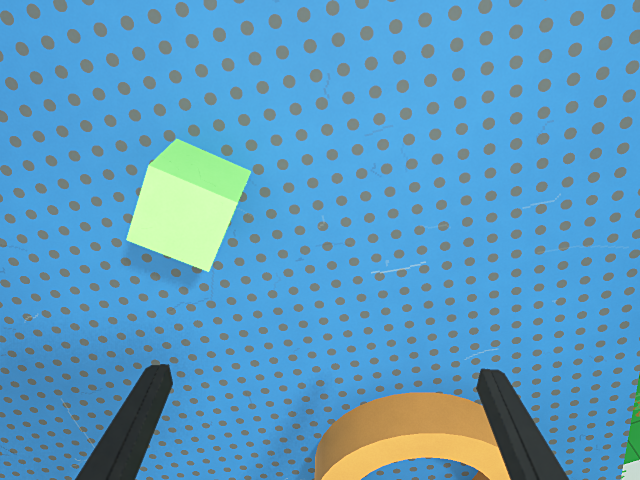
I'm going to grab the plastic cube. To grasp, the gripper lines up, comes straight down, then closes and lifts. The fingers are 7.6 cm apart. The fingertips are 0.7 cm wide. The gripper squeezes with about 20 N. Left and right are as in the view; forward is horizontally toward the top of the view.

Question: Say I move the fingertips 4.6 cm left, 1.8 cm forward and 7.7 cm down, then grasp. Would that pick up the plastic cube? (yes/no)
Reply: yes
